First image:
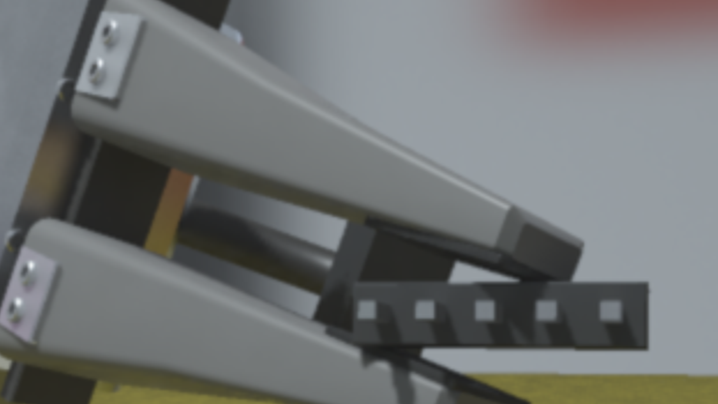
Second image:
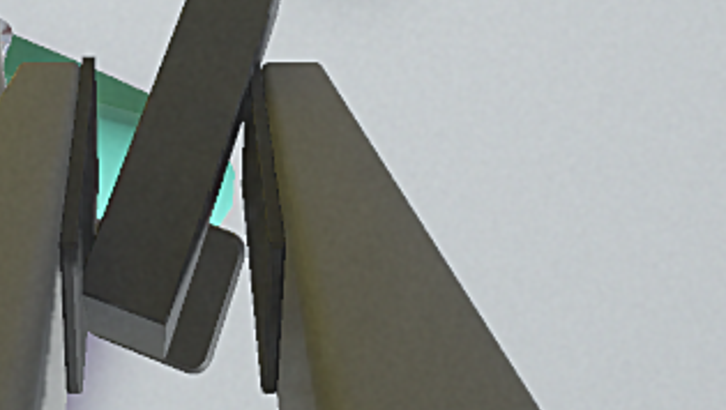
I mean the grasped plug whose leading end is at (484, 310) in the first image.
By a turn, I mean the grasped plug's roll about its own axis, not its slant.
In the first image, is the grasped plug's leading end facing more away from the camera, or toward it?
toward
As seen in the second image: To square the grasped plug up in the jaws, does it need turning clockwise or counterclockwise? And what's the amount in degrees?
counterclockwise, 19.5°
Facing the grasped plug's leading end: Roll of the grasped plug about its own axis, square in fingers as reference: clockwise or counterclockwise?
counterclockwise
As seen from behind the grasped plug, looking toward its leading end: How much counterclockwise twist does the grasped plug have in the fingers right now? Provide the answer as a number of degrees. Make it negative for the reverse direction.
-19.5
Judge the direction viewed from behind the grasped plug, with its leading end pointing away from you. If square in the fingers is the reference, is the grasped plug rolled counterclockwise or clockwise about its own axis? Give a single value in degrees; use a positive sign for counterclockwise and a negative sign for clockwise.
-19.5
